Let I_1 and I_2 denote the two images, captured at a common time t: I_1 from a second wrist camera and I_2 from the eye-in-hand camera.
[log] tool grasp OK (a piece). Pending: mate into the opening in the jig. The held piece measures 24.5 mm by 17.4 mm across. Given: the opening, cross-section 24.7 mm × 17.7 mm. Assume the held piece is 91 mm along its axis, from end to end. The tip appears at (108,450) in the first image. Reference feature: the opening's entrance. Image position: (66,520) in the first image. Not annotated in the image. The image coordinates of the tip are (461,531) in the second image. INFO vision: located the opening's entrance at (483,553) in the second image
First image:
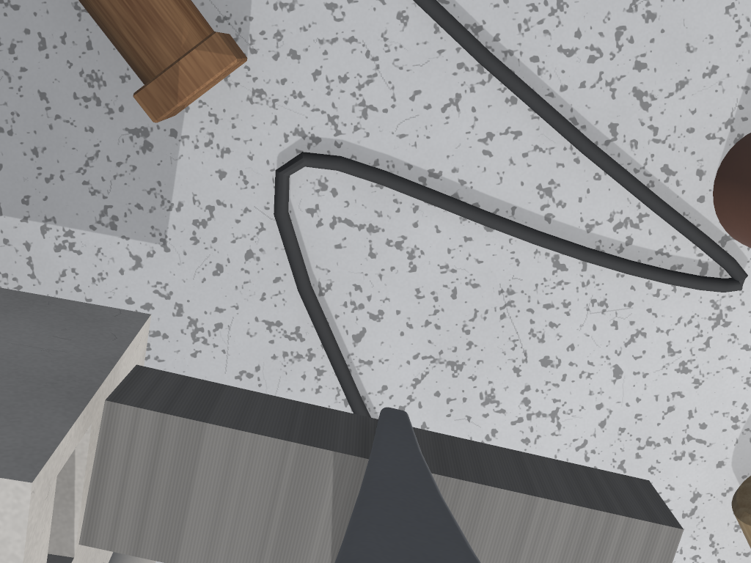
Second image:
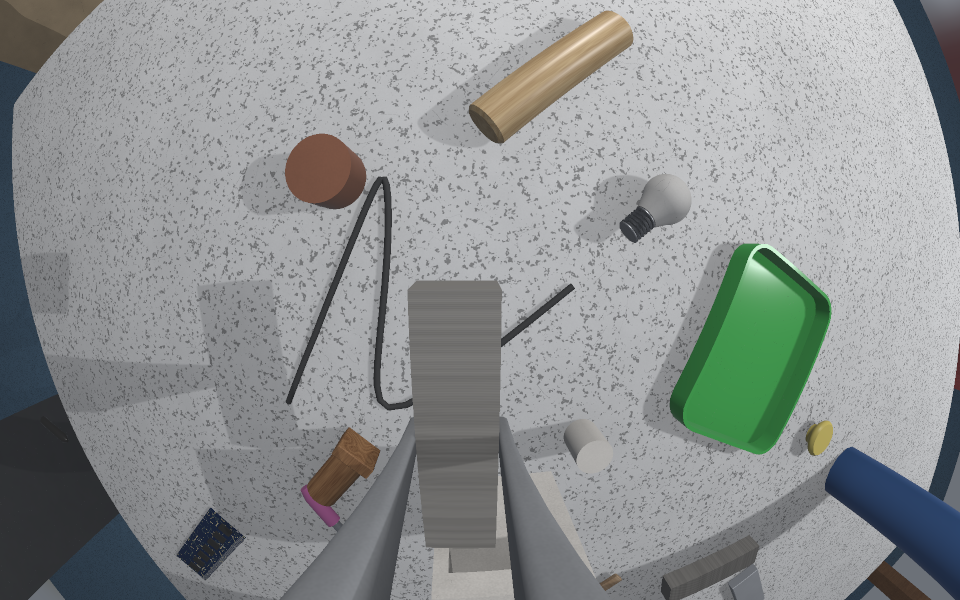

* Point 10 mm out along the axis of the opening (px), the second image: (482,534)
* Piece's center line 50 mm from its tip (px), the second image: (457,417)
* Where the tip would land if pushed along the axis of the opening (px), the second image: (461,537)
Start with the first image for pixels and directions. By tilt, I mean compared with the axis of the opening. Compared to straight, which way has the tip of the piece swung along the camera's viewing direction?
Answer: Away from the camera
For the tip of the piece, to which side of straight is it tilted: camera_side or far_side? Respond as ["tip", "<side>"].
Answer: ["tip", "far_side"]
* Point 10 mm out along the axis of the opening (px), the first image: (131,530)
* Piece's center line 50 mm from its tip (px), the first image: (406,516)
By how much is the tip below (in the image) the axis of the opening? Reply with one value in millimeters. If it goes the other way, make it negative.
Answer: -11
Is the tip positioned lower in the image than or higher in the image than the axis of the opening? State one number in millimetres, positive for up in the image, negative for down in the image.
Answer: 11
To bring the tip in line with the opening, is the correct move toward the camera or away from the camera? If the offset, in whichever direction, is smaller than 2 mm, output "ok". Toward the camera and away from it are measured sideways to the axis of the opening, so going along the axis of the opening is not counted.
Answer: Toward
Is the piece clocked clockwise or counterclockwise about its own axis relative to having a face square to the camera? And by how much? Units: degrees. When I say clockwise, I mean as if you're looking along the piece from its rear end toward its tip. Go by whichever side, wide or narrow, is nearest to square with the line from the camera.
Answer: Counterclockwise, 27°
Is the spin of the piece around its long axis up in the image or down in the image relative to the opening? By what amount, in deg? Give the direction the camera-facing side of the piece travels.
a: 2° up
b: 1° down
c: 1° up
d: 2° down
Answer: a
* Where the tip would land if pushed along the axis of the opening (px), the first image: (89,447)
